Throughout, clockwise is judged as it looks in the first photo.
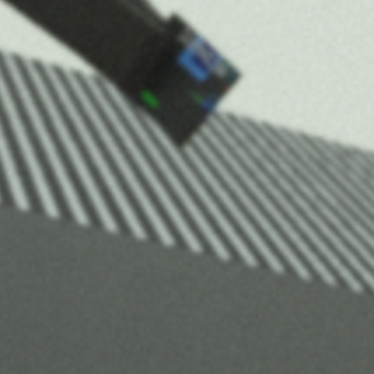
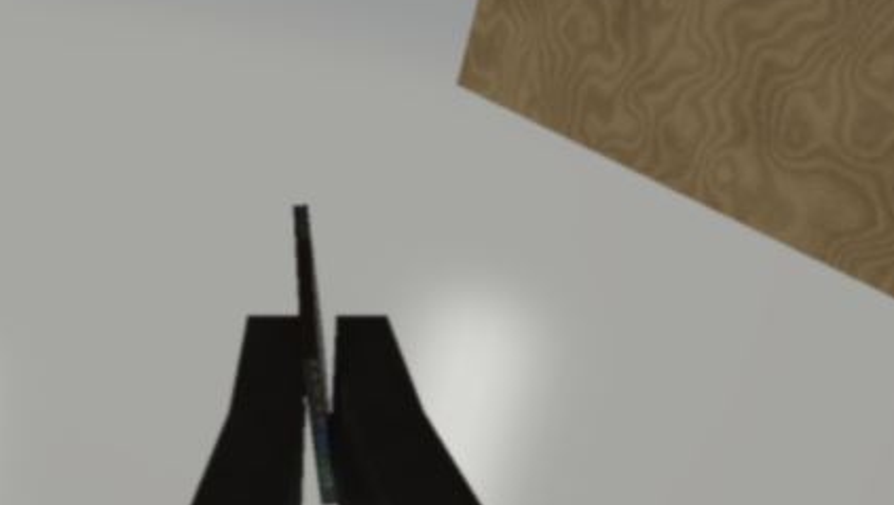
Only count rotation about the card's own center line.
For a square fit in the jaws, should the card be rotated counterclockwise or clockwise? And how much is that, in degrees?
8 degrees counterclockwise

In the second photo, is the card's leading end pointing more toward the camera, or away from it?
away

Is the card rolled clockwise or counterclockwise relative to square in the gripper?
clockwise
